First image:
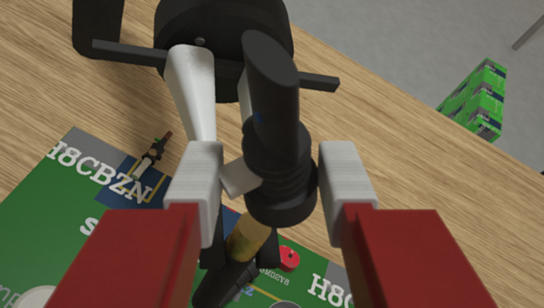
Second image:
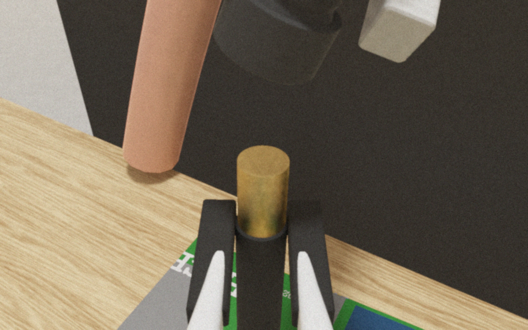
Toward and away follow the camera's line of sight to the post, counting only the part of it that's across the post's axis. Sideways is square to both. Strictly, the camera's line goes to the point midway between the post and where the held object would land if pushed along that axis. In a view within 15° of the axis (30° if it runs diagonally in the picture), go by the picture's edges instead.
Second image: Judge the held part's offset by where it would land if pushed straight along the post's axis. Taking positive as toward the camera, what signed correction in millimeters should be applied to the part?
+2.4 mm

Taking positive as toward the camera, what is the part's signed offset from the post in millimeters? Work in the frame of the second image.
-2.4 mm

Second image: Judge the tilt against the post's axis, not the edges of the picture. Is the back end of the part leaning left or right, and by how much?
Right, 21°

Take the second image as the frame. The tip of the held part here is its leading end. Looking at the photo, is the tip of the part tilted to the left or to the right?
To the left.

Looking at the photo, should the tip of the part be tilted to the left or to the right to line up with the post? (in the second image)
To the right.

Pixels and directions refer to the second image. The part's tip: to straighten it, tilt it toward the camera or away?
Toward, by 3°.

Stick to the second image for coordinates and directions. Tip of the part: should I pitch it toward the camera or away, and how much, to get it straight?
Toward, 3°

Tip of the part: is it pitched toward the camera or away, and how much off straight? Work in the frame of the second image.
Away, 3°
